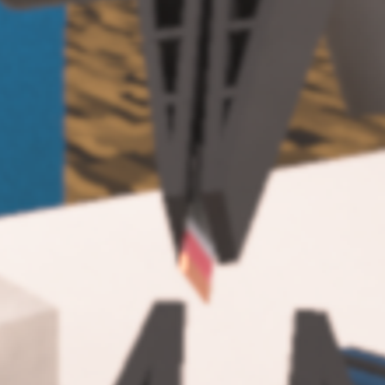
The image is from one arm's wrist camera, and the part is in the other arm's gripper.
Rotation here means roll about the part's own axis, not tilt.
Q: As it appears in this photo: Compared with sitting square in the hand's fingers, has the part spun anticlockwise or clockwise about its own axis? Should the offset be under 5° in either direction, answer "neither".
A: Anticlockwise
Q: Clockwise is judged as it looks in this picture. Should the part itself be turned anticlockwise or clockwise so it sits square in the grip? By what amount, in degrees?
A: 20° clockwise
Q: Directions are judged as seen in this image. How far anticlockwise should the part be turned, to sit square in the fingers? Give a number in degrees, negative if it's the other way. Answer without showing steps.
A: -20
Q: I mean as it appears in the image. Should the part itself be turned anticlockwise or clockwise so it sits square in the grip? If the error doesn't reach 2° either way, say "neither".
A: Clockwise
